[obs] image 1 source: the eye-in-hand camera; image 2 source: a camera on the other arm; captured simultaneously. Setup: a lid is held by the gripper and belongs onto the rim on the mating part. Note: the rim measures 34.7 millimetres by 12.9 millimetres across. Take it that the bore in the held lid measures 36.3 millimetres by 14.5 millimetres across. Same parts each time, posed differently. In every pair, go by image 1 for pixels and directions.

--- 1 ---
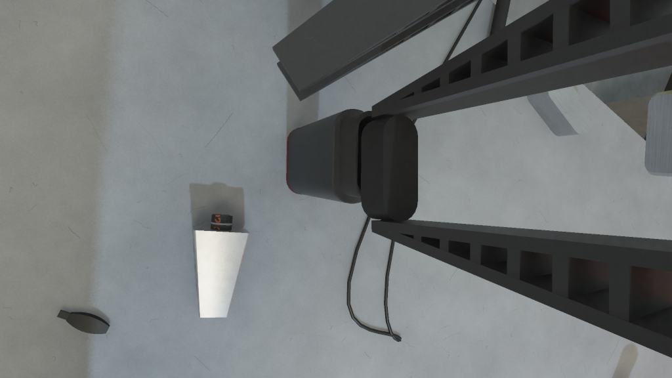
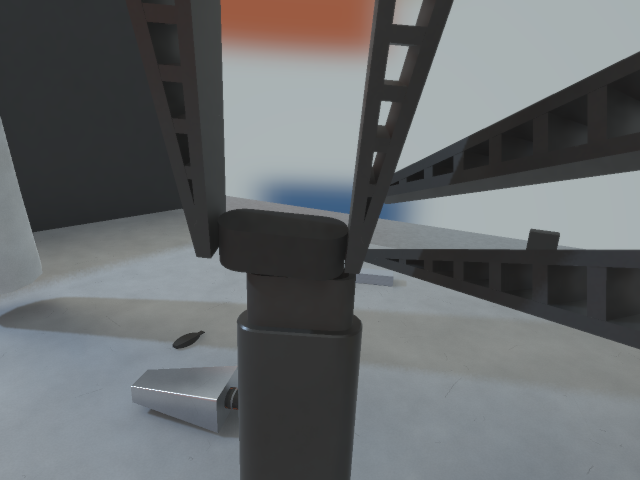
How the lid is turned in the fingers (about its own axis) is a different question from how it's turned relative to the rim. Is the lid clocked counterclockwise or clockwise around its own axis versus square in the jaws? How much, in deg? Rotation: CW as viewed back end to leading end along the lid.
0.0°
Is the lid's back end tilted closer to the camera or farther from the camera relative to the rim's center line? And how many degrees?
11.5° farther
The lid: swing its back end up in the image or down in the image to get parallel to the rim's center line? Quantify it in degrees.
2.0° down
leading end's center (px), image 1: (377, 170)
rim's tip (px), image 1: (370, 155)

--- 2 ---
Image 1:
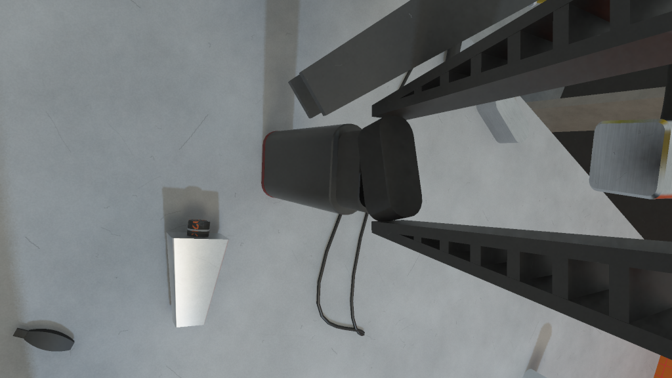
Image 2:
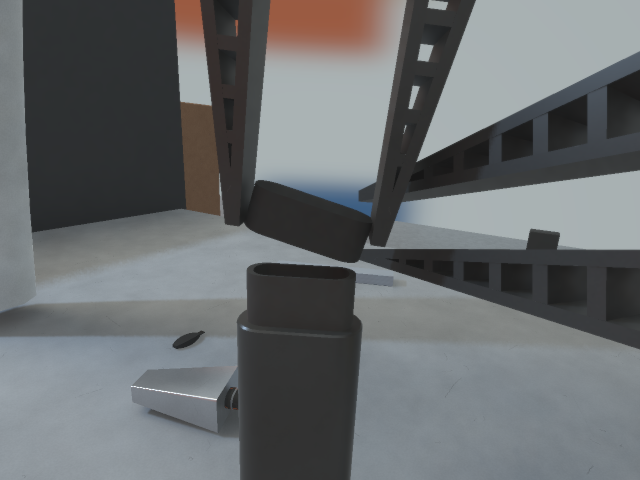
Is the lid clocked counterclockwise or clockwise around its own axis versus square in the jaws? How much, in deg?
0.1° clockwise
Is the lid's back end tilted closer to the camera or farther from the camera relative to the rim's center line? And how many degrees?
0.7° farther
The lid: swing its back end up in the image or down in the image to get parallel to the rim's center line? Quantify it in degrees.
16.1° down
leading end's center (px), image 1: (377, 173)
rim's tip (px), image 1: (371, 171)

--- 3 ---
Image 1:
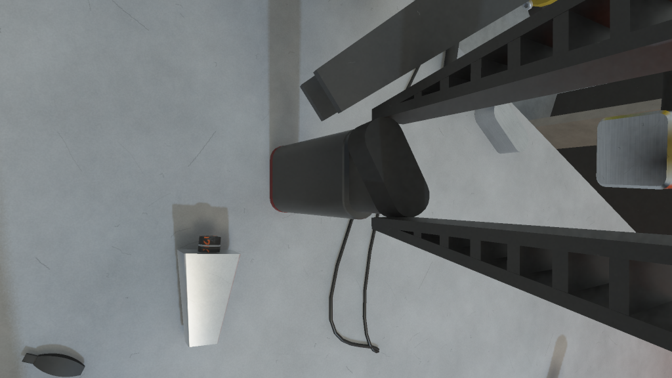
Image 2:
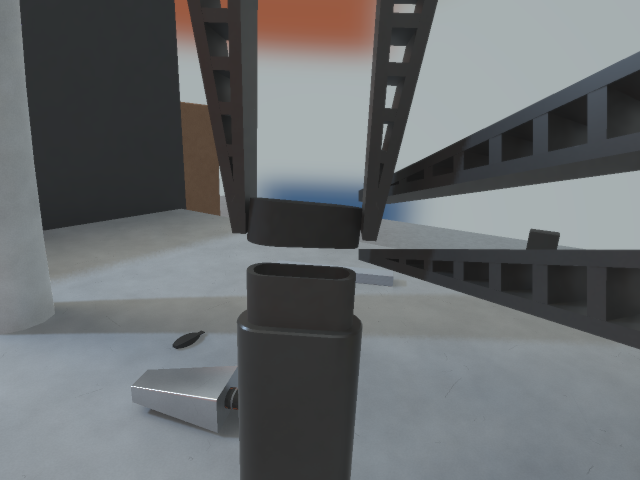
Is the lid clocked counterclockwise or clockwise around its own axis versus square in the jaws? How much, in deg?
27.7° counterclockwise
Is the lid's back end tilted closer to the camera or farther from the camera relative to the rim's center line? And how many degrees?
6.5° closer
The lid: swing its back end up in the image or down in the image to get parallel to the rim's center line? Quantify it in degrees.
3.9° down
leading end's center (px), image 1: (378, 171)
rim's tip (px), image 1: (384, 172)
